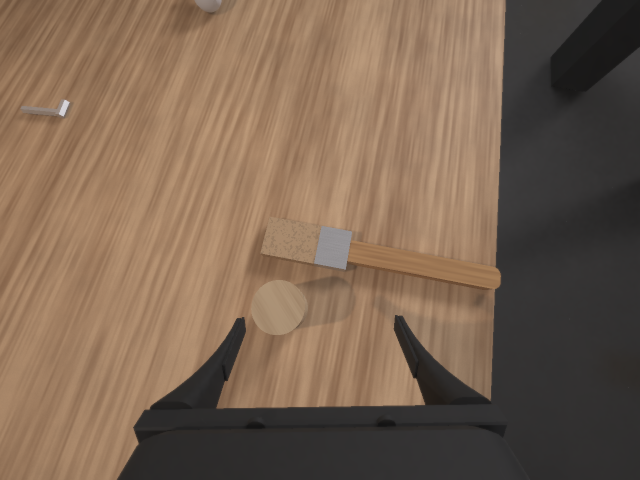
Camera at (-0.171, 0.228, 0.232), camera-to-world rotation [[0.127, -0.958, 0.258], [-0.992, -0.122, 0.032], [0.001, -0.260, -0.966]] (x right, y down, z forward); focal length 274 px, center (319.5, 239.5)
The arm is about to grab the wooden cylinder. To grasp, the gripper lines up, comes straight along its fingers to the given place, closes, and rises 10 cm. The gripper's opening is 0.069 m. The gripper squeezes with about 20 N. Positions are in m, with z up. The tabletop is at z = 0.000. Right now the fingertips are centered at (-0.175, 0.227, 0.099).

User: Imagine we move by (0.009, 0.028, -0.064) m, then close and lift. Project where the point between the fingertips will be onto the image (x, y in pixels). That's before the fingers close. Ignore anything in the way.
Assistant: (281, 301)

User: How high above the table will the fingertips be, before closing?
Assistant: 0.035 m

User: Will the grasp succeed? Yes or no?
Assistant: Yes
